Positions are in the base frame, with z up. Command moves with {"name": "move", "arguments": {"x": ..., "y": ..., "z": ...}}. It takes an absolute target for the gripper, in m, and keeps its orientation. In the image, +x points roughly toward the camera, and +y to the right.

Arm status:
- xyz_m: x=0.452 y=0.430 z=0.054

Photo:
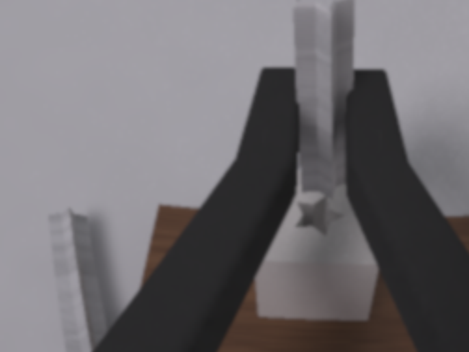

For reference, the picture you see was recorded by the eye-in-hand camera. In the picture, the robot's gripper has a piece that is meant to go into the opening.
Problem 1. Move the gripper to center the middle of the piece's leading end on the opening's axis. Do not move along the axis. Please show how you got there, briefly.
Now at x=0.452 y=0.430 z=0.054
Move by x=0.000 y=-0.001 z=0.000
x: 0.452 + 0.000 = 0.452
y: 0.430 - 0.001 = 0.429
z: 0.054 + 0.000 = 0.054
So: {"name": "move", "arguments": {"x": 0.452, "y": 0.429, "z": 0.054}}
